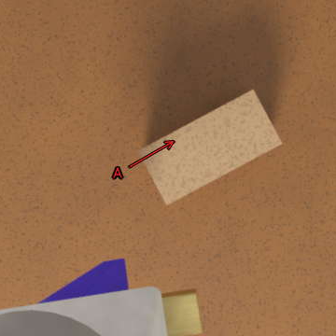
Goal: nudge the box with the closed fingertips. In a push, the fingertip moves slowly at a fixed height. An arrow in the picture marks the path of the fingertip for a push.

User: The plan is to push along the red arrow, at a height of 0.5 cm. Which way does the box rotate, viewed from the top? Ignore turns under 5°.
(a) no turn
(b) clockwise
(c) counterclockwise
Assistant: b
